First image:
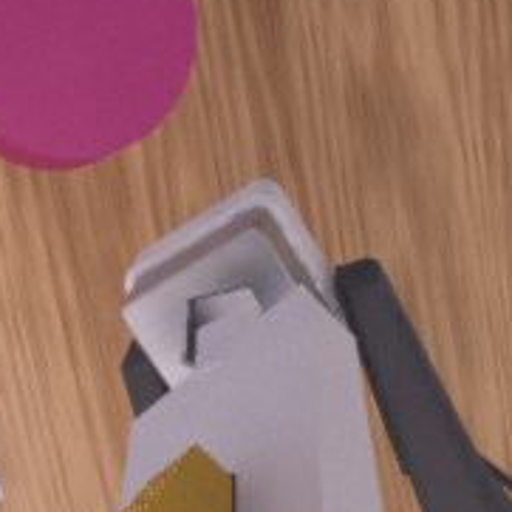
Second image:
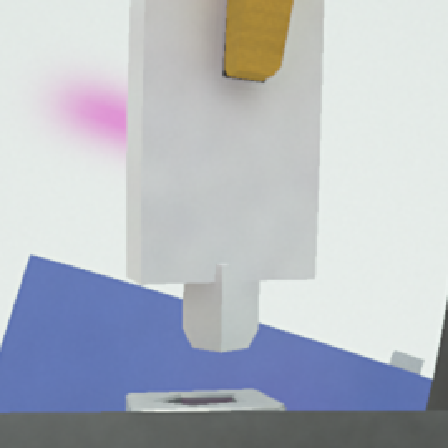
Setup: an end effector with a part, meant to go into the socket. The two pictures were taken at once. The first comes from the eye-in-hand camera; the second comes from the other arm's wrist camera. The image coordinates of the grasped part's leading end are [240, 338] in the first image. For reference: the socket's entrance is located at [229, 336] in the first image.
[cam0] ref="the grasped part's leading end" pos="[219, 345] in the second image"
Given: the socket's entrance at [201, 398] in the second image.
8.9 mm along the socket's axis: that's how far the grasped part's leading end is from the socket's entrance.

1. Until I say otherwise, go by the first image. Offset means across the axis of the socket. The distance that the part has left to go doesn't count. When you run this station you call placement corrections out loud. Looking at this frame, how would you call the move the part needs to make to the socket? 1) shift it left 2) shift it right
1
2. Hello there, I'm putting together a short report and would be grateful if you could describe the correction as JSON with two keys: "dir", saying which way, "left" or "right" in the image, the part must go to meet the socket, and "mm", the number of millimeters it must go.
{"dir": "left", "mm": 1.6}
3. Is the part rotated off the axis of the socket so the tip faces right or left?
Left
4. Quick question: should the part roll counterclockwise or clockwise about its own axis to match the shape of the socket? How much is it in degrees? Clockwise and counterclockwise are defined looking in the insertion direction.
9.8° clockwise
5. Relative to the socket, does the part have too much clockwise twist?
No.
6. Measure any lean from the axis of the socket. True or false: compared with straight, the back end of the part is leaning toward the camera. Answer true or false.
false
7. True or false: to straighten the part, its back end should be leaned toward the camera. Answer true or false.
true
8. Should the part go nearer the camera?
No
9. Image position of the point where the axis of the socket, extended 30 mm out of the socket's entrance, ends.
[208, 420]
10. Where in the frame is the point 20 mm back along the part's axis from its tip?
[240, 414]
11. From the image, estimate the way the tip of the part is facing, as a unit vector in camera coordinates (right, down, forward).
[0.01, -0.57, 0.82]
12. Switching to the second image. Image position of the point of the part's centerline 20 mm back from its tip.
[221, 230]
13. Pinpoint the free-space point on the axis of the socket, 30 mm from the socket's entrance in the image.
[199, 223]
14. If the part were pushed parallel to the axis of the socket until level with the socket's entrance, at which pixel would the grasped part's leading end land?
[220, 397]
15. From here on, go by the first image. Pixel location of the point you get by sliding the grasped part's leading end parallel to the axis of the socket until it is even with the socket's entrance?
[245, 316]
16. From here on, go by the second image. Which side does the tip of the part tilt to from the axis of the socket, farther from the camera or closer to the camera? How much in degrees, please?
9.0° farther
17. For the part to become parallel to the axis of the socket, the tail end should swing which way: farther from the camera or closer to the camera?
Farther
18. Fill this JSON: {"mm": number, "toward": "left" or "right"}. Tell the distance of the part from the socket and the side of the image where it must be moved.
{"mm": 3.4, "toward": "left"}
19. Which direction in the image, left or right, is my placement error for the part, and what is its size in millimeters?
Right, 3.4 mm
